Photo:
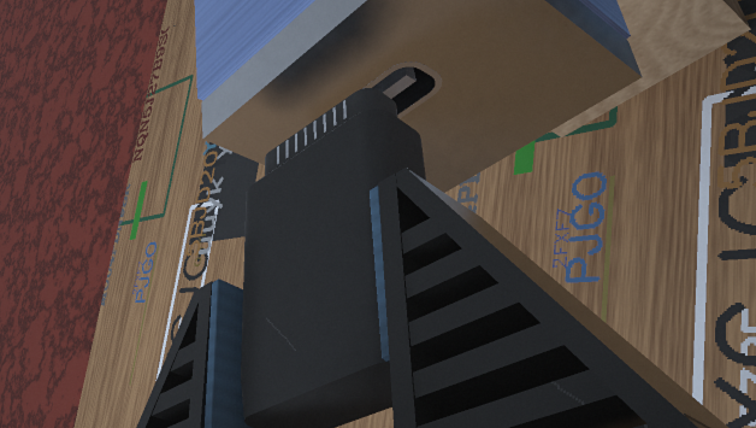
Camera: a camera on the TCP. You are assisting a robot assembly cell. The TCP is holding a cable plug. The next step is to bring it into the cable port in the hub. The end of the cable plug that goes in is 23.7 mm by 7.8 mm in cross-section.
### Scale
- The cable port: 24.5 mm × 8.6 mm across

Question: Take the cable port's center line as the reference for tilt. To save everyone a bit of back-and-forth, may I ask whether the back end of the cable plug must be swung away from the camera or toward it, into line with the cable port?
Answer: Away

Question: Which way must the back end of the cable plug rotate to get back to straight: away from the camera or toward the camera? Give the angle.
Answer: Away from the camera, 4.3°

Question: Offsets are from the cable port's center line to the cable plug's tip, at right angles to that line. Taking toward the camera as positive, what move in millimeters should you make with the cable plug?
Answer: -6 mm

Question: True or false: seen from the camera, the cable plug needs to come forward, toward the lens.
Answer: False

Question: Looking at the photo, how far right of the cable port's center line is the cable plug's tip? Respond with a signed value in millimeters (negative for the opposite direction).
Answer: -7

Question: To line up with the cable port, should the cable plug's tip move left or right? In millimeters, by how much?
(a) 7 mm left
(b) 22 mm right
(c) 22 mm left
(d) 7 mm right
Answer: d

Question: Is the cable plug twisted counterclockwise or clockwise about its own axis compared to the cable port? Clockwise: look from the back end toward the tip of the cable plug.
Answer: clockwise

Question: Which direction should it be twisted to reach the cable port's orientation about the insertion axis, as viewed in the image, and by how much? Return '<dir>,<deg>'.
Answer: counterclockwise,2.5

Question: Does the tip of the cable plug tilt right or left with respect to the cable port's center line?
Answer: right

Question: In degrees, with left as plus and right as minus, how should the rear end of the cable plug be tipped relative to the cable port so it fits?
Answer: -3.6°
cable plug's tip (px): (328, 133)
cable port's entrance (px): (368, 113)
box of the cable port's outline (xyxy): [299, 61, 443, 157]
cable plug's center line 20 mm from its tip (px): (332, 242)
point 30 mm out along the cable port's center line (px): (395, 275)
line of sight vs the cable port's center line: 52.5 deg
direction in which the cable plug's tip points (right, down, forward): [0.00, -0.83, 0.56]
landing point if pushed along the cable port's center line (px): (323, 97)
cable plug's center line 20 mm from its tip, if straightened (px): (342, 246)
